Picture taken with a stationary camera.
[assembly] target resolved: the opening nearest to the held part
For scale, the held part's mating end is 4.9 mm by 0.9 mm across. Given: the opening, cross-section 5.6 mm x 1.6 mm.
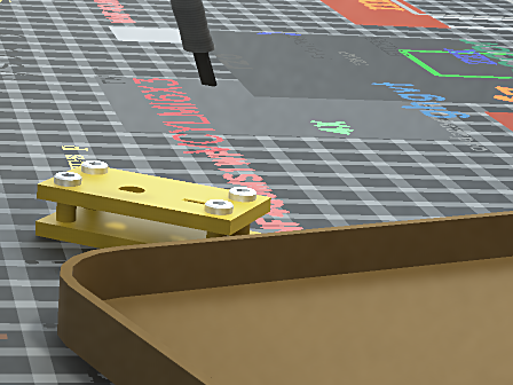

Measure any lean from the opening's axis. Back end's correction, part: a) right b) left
a
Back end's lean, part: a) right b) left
b
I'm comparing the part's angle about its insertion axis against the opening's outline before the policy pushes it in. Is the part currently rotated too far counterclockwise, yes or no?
No.
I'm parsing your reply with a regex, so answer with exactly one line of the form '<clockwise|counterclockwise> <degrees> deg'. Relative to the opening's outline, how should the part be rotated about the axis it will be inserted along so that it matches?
counterclockwise 27 deg
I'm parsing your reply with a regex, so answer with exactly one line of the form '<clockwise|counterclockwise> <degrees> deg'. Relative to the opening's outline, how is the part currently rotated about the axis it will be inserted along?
clockwise 27 deg
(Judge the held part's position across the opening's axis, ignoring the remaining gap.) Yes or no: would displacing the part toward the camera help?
Yes
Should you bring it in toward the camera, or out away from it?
In toward the camera
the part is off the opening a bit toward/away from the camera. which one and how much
away, 3.2 mm
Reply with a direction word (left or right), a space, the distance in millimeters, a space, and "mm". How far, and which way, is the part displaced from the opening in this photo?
right 1.6 mm
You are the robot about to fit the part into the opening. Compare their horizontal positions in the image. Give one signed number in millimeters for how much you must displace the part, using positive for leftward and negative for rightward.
+1.6 mm
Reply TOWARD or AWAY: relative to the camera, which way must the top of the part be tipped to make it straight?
AWAY
